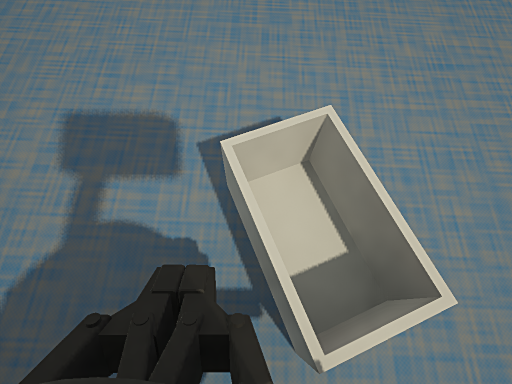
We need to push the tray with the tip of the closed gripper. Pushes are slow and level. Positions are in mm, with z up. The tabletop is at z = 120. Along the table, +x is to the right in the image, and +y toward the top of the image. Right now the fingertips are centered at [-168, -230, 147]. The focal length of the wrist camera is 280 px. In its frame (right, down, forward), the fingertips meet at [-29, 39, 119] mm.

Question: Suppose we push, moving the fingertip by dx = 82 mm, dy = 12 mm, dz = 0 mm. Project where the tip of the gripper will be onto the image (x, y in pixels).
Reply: [373, 257]

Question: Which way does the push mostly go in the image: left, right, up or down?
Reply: right

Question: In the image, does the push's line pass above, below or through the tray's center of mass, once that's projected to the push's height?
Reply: Below it

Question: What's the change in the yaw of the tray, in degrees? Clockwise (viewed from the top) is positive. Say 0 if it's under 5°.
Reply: -52
